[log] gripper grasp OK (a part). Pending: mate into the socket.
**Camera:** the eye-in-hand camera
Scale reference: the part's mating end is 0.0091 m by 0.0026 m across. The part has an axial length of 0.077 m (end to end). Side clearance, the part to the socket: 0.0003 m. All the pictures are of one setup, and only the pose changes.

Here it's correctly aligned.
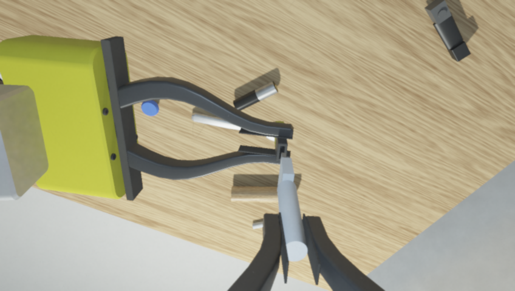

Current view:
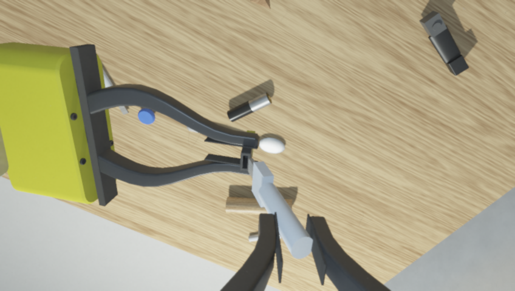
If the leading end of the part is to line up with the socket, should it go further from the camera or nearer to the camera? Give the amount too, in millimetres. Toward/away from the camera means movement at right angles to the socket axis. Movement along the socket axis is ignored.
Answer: 2 mm further
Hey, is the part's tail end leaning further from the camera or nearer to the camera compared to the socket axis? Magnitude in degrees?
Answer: 5° nearer
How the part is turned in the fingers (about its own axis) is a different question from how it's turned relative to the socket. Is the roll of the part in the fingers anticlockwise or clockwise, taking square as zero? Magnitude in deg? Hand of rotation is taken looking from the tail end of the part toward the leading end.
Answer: 0°
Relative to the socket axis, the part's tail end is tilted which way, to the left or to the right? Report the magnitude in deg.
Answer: 21° right
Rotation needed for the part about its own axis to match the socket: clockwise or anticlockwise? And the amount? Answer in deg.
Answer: 0°
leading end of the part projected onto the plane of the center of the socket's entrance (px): [250, 161]
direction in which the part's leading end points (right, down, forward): [-0.30, -0.40, 0.87]

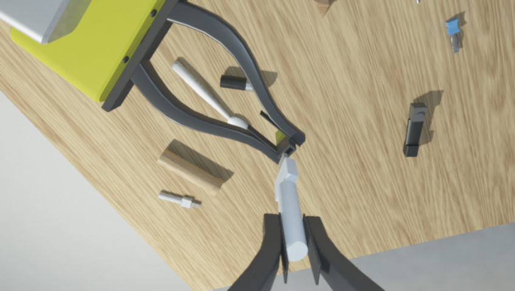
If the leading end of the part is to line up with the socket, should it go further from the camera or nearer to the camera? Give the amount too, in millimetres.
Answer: 4 mm further
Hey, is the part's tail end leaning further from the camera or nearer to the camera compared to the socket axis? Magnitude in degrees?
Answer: 0°
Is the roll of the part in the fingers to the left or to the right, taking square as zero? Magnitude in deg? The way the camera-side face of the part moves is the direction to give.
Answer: 14° right
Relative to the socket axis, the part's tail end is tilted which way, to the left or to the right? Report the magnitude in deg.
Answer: 0°
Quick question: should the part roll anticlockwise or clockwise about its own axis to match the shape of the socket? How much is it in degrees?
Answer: 21° clockwise
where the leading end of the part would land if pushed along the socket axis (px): [281, 149]
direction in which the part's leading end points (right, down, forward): [0.01, -0.46, 0.89]
